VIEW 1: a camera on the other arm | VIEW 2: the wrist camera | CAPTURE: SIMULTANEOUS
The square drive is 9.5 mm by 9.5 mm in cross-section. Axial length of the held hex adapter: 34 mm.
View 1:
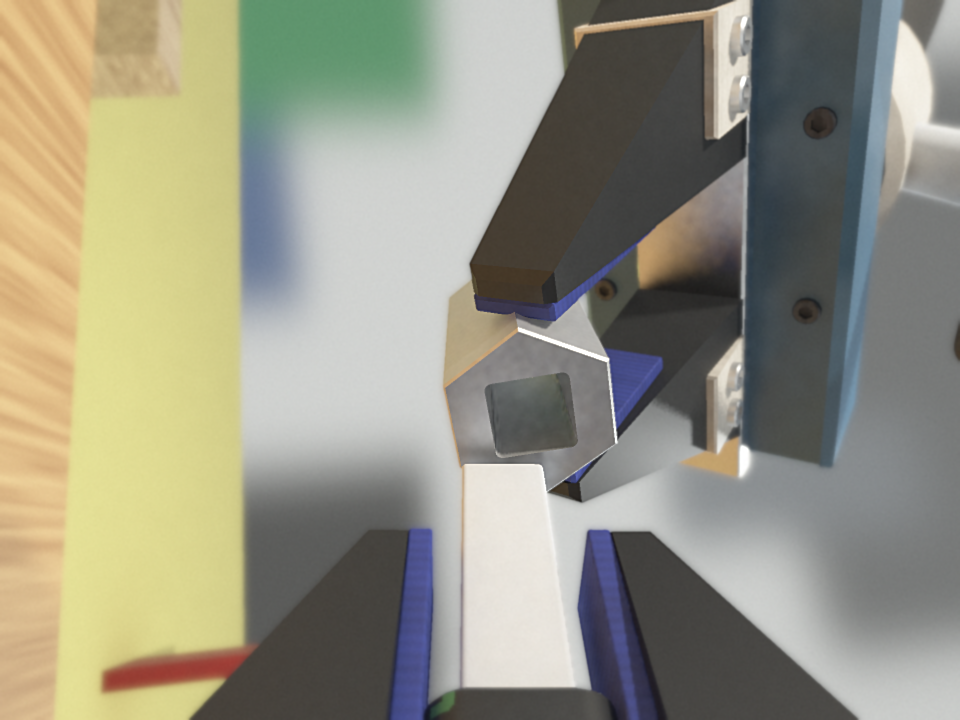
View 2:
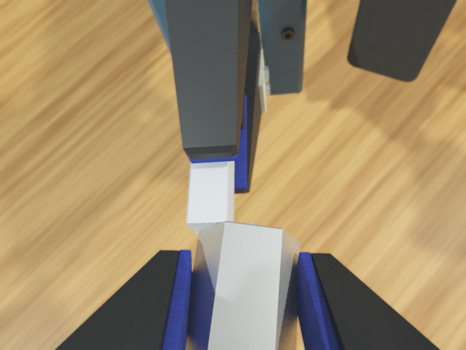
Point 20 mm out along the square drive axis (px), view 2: (207, 321)
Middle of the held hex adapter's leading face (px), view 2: (249, 235)
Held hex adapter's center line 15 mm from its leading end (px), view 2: (242, 309)
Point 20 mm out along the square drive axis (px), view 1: (495, 405)
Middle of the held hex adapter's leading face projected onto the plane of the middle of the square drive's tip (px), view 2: (249, 222)
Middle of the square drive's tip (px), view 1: (501, 495)
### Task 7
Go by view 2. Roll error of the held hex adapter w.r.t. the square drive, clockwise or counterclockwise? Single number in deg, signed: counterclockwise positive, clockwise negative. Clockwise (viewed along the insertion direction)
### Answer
-11
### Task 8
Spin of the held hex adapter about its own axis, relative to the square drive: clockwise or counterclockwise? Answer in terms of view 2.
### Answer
Clockwise
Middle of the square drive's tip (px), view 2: (211, 228)
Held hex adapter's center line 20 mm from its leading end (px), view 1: (519, 352)
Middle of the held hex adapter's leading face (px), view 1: (531, 416)
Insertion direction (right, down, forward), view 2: [0.01, -0.91, 0.42]
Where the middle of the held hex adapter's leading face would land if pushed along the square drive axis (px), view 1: (534, 430)
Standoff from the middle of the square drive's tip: 2.9 mm
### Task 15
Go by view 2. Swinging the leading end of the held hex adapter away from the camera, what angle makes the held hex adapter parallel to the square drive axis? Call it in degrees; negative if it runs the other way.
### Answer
1
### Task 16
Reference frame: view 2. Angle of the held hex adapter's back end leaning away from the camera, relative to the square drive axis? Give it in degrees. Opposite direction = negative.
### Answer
1
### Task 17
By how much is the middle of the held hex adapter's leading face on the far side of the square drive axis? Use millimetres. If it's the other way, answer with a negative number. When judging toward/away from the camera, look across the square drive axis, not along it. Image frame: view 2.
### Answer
-4.9
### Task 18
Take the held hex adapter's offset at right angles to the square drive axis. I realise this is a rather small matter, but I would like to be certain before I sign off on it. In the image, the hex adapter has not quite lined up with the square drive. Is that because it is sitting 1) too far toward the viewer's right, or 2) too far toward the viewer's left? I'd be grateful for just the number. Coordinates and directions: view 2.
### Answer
1
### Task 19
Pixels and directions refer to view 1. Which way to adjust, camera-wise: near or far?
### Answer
Far.
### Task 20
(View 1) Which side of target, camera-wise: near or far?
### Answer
Near.
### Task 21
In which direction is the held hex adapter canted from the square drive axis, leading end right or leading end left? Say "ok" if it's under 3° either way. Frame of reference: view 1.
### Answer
ok
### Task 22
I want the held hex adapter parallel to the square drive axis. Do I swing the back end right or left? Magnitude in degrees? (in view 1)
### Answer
1° right
